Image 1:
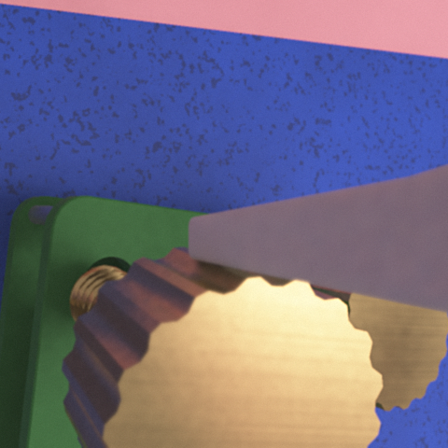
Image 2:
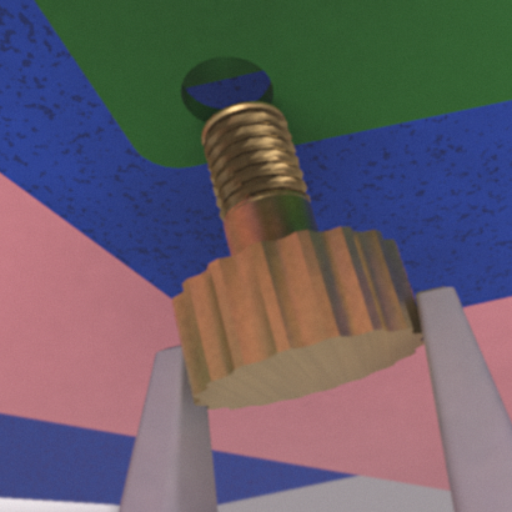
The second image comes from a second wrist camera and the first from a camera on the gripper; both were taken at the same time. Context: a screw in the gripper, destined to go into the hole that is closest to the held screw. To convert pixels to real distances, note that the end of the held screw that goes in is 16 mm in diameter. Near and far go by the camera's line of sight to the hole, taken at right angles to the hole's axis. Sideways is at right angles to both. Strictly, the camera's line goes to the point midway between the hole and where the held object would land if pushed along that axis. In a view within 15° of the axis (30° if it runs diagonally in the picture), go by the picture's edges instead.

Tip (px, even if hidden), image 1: (102, 298)
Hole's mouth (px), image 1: (110, 291)
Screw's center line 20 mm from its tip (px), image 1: (145, 336)
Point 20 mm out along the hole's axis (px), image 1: (168, 311)
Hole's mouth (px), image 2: (227, 94)
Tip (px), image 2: (242, 128)
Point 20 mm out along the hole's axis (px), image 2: (233, 187)
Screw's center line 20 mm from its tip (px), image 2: (270, 226)
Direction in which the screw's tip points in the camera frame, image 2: [-0.26, -0.93, 0.26]
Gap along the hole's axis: 4.0 mm
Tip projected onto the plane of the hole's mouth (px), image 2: (241, 111)
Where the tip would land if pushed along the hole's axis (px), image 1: (92, 295)

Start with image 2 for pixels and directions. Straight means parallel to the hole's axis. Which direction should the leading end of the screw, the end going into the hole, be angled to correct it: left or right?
right

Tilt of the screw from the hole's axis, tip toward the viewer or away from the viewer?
Toward

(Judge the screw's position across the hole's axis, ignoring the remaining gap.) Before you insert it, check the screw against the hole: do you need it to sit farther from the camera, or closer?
Closer

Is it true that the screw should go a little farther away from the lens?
No

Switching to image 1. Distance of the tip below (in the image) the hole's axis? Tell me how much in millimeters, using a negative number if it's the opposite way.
+2.3

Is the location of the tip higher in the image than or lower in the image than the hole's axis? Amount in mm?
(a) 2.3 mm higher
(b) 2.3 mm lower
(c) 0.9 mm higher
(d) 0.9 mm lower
b
